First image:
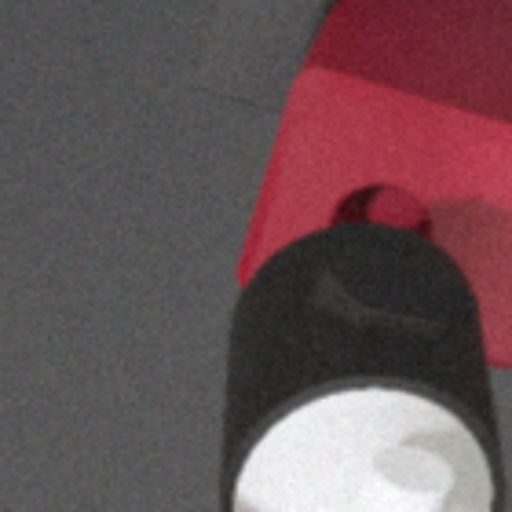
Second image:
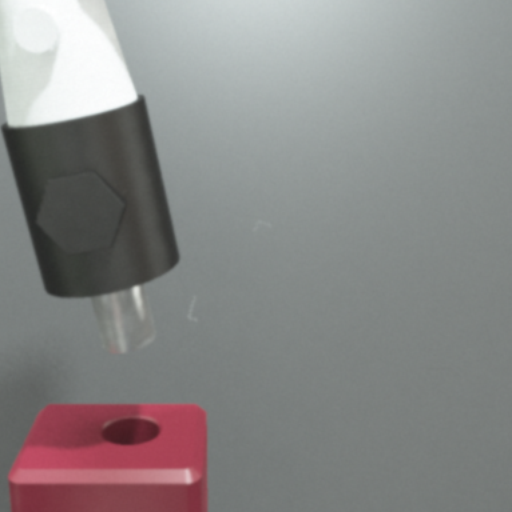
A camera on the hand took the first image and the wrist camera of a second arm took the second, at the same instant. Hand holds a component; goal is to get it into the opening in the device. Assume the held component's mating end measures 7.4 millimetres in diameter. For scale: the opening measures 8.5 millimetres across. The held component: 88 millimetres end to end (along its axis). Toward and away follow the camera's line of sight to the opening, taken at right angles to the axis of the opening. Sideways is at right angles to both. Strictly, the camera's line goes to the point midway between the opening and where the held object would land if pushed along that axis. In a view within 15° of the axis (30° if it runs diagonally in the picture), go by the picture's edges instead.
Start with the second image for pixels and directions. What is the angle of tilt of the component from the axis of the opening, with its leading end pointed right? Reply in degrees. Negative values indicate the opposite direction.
+11

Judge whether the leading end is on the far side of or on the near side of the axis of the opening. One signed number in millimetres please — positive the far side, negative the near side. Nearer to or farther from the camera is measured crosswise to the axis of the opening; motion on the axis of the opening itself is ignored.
-4.0

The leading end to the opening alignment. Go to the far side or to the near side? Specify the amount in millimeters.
4.0 mm to the far side
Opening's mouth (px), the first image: (380,232)
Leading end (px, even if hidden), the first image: (352,269)
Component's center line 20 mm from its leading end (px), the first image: (359,403)
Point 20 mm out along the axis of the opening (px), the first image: (340,343)
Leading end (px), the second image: (130,341)
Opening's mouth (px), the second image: (131,429)
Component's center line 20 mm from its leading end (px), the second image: (96,203)
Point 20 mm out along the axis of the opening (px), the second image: (126,301)
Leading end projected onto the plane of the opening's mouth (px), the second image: (133,443)
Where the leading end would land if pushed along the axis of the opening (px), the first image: (383,189)

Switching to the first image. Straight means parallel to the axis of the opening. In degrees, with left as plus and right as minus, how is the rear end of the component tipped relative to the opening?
-11°

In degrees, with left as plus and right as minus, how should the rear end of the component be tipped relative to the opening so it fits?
+11°
